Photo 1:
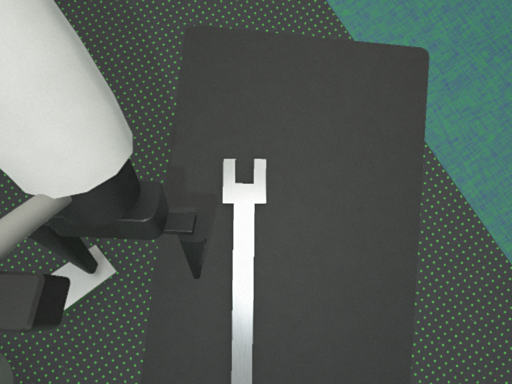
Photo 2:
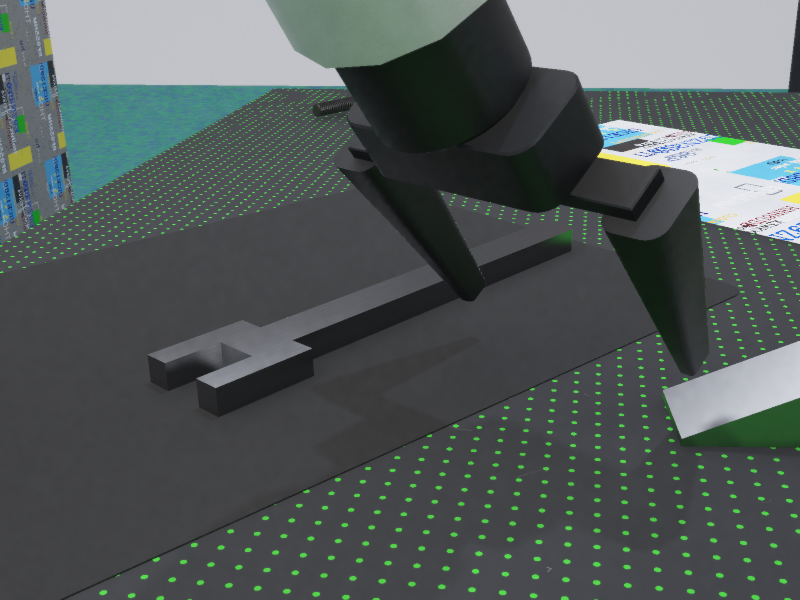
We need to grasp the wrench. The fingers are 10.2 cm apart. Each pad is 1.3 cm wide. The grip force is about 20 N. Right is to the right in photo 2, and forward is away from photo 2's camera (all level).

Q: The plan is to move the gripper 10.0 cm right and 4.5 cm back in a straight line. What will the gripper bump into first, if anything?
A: The solid steel wedge
